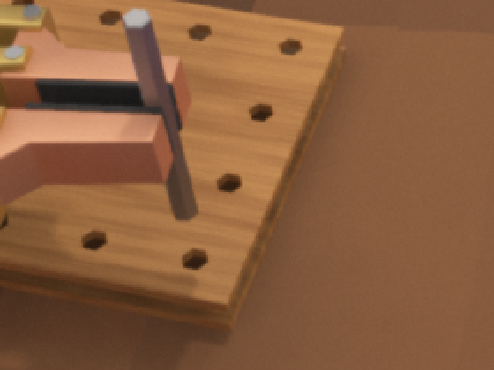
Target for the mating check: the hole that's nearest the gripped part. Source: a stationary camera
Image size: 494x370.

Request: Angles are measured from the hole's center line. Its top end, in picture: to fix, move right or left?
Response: right
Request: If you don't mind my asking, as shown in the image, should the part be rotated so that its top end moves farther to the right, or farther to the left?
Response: Its top end should move 2° farther to the right.
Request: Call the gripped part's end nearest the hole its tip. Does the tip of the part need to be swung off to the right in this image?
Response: No.
